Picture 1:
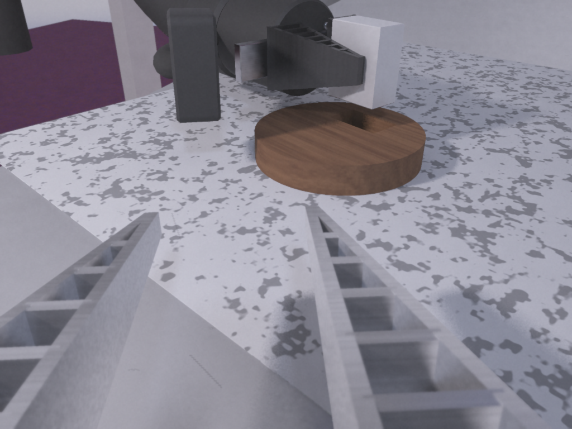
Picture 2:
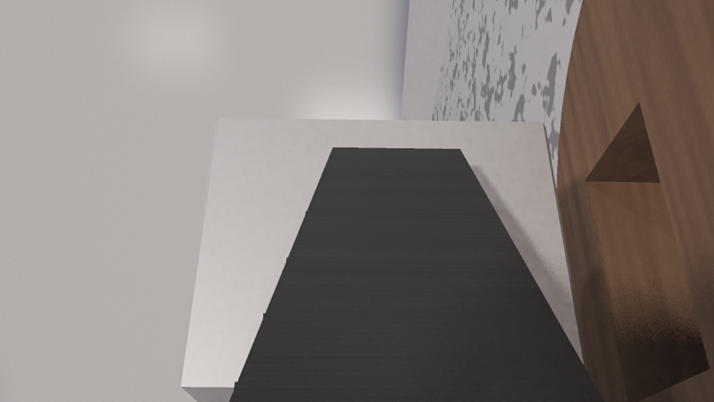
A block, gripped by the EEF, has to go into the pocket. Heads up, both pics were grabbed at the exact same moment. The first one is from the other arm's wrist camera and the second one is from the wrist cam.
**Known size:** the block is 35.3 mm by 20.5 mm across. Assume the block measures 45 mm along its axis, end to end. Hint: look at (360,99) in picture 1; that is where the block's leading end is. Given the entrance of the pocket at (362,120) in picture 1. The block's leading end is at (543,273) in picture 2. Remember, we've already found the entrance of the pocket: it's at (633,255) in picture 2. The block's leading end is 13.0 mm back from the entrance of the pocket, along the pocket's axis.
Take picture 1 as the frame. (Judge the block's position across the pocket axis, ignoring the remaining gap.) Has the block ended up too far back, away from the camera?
Yes

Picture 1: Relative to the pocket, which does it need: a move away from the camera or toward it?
toward

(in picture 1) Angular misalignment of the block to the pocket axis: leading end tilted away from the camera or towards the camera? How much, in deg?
towards, 1°

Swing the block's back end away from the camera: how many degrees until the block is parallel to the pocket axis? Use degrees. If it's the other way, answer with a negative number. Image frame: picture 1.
-1

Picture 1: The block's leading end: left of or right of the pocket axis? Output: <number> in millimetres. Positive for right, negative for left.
-2.2

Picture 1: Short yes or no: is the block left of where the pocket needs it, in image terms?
Yes
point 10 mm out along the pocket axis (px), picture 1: (364,105)
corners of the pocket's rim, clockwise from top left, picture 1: (329,116), (352,109), (397,124), (373,133)
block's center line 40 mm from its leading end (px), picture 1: (367,29)
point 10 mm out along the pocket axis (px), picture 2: (561,253)
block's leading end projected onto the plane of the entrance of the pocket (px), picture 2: (638,274)
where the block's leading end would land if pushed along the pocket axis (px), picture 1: (359,119)
